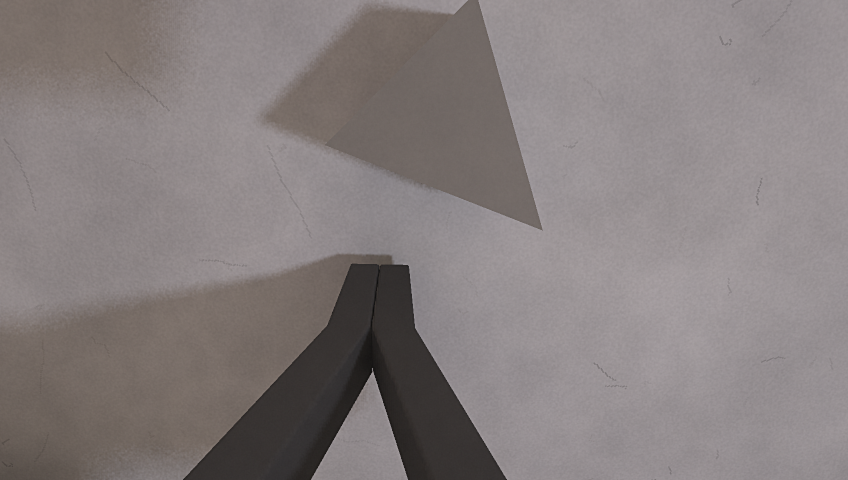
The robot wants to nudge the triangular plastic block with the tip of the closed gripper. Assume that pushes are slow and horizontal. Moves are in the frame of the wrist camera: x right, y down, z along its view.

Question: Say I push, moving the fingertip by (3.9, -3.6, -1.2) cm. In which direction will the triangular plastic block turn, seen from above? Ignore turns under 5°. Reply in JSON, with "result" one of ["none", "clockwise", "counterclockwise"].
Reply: {"result": "counterclockwise"}

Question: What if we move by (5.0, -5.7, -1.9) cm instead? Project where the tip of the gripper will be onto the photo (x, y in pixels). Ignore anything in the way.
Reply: (606, 26)
